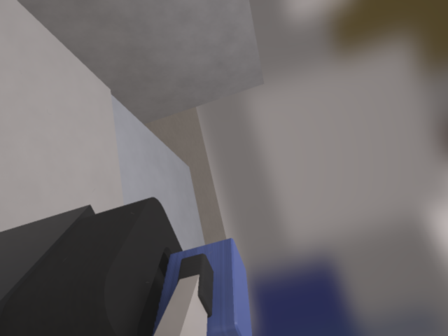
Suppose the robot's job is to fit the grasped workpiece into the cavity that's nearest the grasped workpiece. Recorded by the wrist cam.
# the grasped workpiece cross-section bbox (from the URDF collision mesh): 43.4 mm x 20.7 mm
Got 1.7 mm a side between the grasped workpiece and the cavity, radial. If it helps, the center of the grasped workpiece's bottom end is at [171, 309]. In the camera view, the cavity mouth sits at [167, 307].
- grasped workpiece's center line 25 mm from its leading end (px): [231, 294]
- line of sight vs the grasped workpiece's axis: 67 degrees
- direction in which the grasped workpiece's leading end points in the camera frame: [-0.95, 0.29, 0.13]
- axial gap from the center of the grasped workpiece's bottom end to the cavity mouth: 2.1 mm
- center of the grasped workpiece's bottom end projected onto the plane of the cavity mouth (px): [166, 310]

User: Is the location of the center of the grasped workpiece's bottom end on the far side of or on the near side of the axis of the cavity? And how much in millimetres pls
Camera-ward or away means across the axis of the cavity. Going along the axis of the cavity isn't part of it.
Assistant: near side, 1.5 mm

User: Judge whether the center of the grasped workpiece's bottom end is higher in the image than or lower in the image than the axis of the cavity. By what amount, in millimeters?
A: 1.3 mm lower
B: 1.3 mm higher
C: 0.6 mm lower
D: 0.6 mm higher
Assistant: A

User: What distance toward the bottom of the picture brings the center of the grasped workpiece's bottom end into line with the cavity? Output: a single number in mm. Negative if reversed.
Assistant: -1.3

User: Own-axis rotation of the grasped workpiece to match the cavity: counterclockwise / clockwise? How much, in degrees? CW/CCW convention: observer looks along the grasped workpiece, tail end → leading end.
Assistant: clockwise, 6 degrees

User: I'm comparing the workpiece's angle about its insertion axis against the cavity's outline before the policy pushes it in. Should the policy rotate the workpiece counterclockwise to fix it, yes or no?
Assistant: No.
